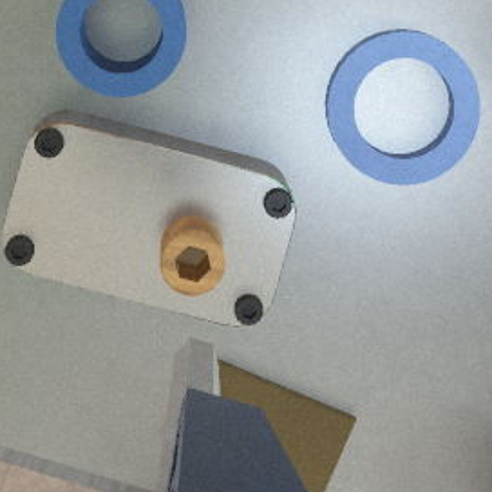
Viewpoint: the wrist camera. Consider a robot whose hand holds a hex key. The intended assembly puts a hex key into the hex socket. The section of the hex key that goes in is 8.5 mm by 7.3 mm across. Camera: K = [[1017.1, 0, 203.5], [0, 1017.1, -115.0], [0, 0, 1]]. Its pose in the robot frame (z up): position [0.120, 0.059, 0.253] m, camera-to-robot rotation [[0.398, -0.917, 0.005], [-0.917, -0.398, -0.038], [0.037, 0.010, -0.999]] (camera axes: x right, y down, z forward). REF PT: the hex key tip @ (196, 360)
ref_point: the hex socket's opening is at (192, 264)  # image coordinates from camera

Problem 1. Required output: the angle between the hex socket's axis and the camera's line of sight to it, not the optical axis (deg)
21
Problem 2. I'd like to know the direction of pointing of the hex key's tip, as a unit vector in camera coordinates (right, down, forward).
[0.01, 0.19, 0.98]
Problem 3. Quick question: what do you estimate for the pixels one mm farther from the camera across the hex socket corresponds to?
4.4
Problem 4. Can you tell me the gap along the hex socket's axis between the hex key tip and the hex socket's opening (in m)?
0.044
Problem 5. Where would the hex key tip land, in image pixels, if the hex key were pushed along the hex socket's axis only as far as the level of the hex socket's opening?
(191, 268)
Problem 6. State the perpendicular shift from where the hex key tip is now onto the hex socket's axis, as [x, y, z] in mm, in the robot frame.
[1.2, 0.1, 0.0]
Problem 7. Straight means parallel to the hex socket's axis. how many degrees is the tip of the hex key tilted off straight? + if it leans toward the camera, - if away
-12°
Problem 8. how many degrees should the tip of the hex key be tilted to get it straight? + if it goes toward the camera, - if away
+12°
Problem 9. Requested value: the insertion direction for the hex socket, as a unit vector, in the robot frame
[0.00, 0.00, -1.00]
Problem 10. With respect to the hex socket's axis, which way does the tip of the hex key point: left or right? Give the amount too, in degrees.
2° right
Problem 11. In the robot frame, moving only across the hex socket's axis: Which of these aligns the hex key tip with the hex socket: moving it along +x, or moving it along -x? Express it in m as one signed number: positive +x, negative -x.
+0.001
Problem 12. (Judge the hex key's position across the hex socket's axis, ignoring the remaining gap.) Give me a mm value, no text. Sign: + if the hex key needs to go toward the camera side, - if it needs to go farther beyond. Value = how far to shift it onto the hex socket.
1
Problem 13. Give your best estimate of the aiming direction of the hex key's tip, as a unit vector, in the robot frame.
[-0.17, -0.12, -0.98]
